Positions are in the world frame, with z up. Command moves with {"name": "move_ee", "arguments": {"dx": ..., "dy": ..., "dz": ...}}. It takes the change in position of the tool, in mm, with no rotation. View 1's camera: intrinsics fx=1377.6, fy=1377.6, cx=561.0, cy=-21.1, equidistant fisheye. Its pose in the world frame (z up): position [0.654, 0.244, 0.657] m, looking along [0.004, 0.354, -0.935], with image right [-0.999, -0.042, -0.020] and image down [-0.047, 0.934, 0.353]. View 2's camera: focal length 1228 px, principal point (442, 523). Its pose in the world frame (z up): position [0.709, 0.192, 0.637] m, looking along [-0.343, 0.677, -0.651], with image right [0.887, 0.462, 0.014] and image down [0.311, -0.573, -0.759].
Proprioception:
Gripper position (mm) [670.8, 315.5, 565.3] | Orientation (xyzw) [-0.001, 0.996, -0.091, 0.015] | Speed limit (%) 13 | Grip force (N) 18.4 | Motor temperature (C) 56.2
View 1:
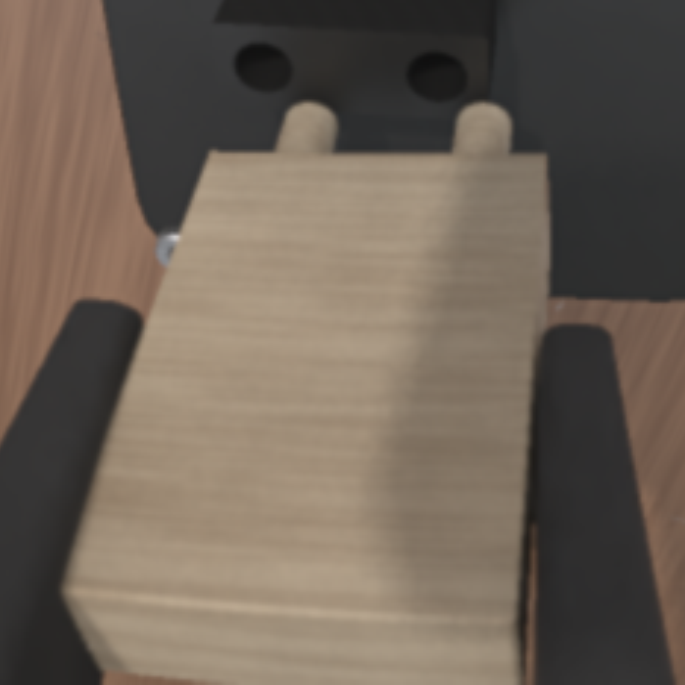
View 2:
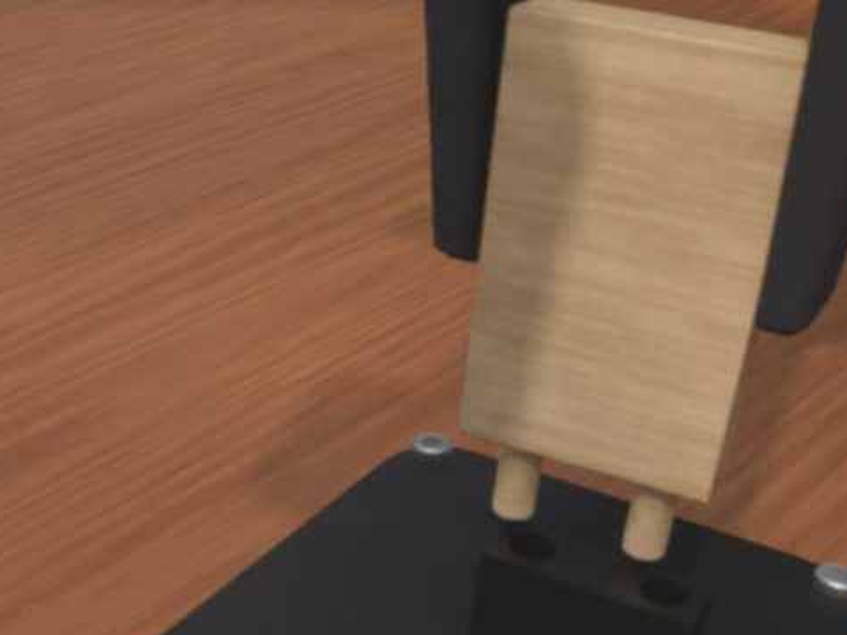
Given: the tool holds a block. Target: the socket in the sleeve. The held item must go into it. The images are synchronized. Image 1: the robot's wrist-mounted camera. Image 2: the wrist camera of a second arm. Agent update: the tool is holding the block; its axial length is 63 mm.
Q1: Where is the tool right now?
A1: [670.8, 315.5, 565.3]
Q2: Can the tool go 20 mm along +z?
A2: {"name": "move_ee", "arguments": {"dx": 0.0, "dy": 0.0, "dz": 20.0}}
